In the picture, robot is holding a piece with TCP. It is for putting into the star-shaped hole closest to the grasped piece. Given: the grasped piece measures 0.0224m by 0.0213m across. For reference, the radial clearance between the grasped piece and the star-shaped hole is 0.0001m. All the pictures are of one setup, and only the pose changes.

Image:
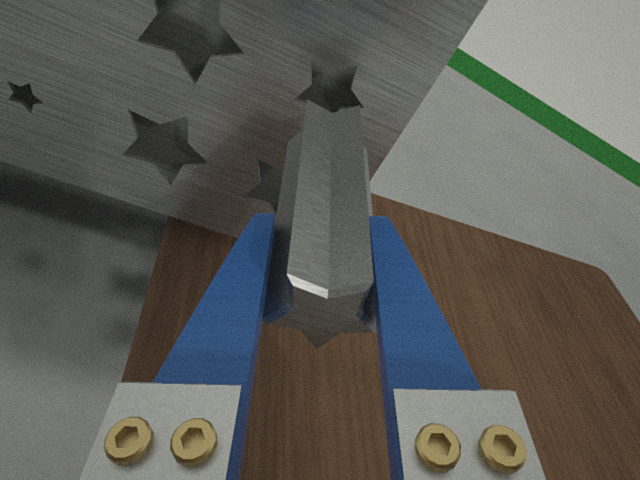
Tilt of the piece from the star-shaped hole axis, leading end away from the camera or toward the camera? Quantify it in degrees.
0°
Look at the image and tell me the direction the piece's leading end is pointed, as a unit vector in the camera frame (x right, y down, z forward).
[0.03, -0.70, 0.71]

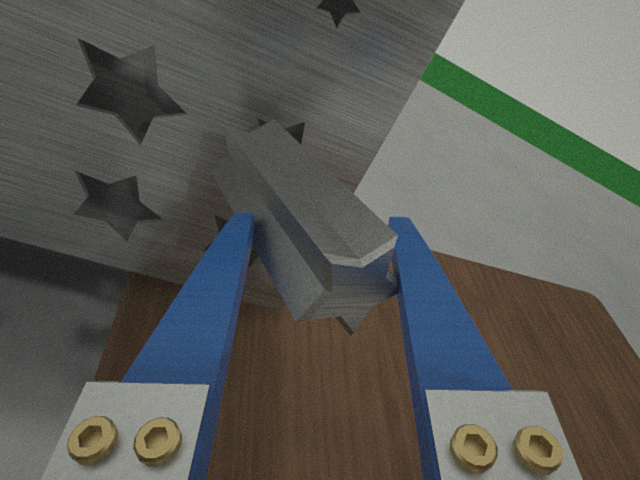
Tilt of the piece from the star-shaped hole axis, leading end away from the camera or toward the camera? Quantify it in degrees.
Away, 14°
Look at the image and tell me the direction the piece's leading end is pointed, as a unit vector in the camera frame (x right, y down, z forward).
[-0.43, -0.54, 0.73]

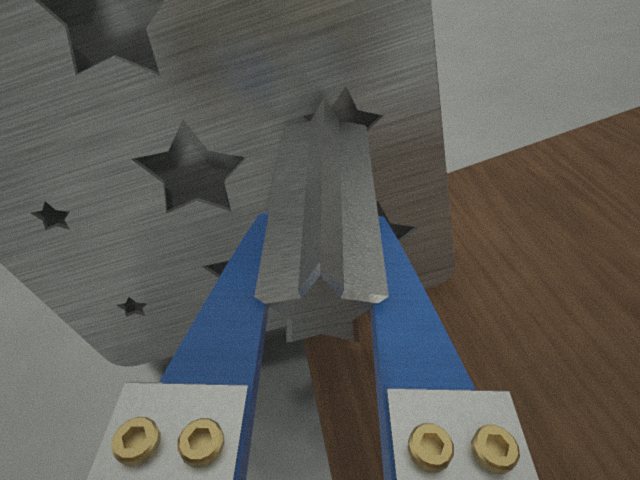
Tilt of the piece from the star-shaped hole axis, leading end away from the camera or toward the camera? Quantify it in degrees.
0°
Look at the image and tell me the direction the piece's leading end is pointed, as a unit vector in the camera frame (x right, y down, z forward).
[0.01, -0.68, 0.74]

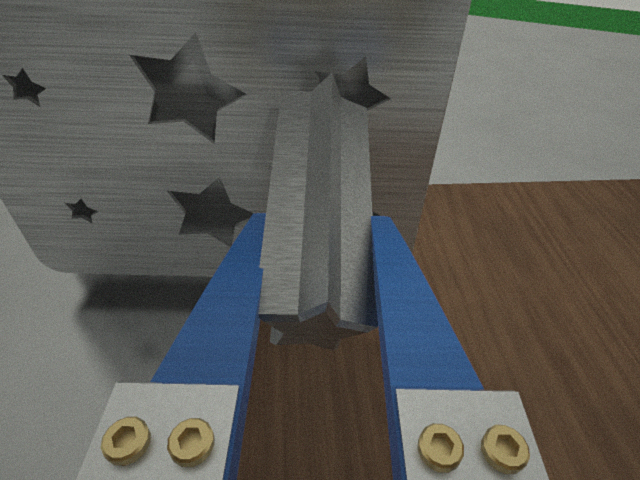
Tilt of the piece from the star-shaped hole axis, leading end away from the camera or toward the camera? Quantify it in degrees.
Toward, 14°
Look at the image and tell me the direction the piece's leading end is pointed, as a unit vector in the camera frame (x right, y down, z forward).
[0.02, -0.83, 0.55]

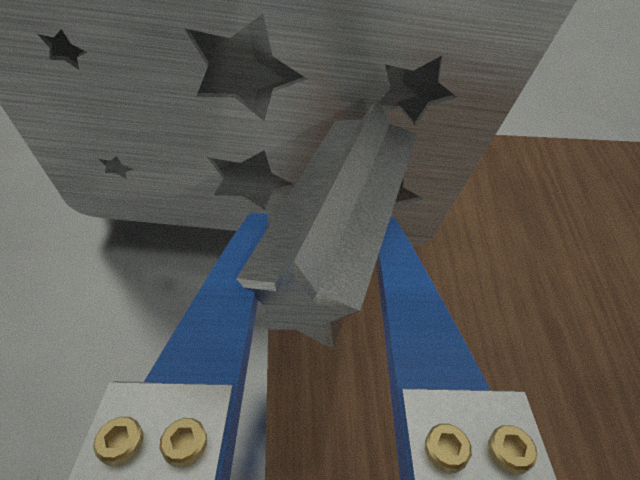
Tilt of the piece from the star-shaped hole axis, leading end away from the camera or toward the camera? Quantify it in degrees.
Away, 16°
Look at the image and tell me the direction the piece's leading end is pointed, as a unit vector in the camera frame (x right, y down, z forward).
[0.31, -0.66, 0.69]

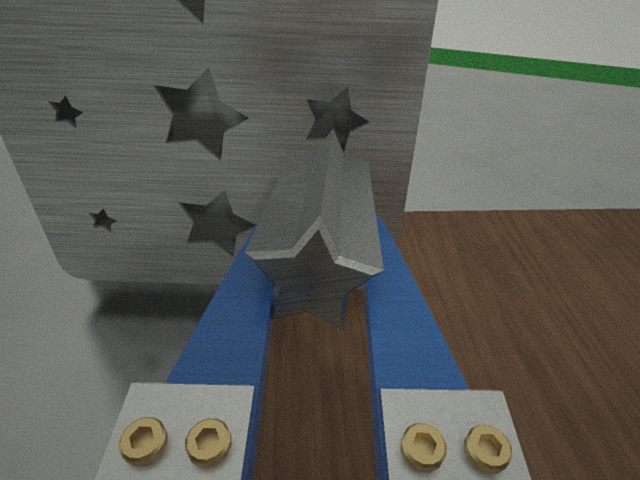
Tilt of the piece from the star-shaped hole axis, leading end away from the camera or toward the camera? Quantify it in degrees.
Away, 9°
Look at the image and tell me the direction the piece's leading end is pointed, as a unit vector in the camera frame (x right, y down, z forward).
[0.05, -0.46, 0.89]

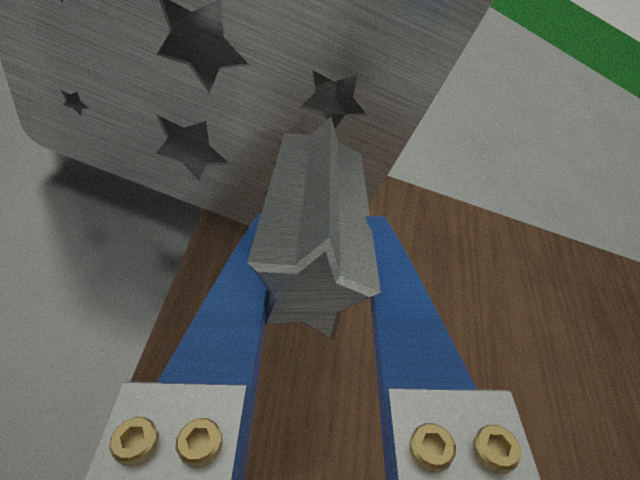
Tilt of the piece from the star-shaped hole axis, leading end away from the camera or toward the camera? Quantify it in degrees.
Away, 18°
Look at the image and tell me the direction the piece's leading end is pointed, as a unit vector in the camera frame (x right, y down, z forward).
[0.02, -0.56, 0.83]
